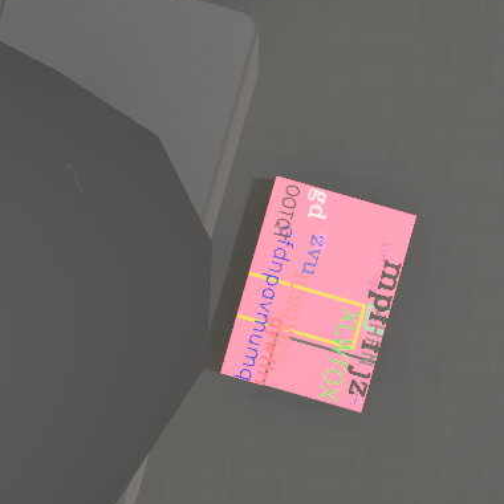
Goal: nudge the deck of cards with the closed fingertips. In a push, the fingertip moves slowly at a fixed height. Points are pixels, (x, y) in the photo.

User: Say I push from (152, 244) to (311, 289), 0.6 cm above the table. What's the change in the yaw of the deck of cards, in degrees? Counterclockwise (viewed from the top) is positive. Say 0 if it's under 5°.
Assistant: 0
